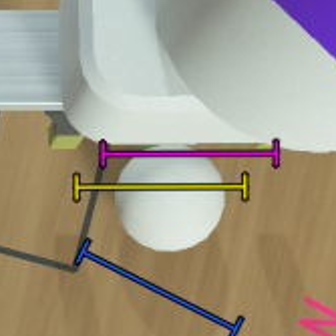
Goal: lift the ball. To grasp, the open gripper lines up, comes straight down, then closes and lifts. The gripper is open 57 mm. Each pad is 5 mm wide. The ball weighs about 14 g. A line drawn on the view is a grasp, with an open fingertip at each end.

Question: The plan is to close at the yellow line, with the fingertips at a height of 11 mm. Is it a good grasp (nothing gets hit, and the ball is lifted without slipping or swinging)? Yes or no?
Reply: Yes
